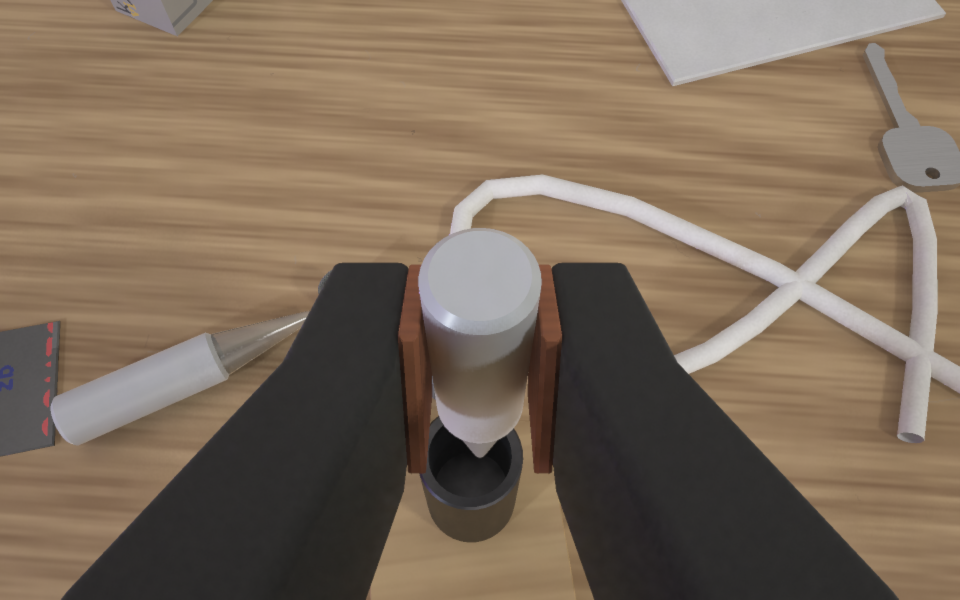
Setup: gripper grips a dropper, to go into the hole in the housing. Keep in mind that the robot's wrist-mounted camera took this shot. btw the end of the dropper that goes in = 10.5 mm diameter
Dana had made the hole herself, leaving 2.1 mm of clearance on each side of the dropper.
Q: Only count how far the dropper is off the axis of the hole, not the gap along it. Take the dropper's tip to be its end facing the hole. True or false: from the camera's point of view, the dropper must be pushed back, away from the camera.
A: True

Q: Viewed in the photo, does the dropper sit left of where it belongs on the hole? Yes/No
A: No

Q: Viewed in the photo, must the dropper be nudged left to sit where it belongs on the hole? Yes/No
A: Yes

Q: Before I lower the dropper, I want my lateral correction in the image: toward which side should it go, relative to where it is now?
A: The left.
